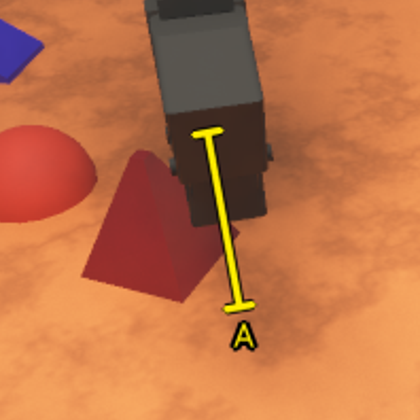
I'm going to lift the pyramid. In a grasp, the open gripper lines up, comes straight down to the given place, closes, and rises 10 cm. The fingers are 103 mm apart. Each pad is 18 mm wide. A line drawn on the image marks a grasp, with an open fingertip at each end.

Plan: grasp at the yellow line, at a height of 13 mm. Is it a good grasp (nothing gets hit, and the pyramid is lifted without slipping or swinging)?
No.
